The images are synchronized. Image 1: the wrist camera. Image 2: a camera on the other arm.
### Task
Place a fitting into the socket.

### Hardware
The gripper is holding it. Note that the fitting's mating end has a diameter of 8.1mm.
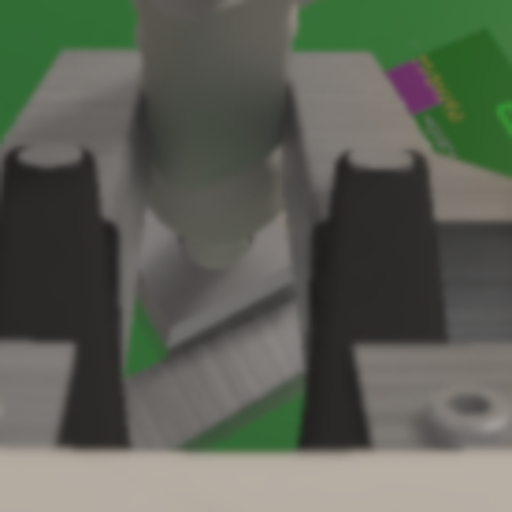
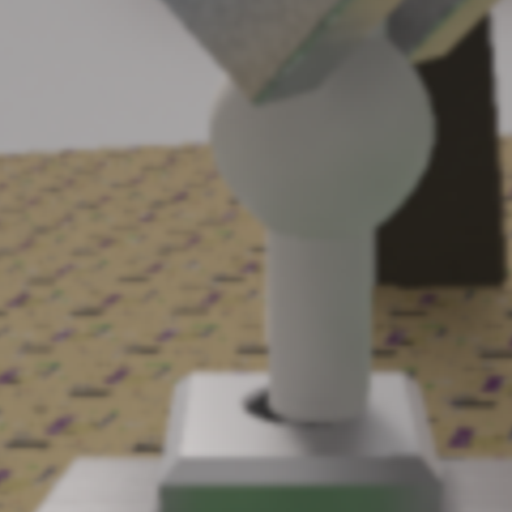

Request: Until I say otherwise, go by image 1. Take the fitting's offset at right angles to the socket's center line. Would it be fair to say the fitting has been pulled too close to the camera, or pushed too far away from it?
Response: pulled
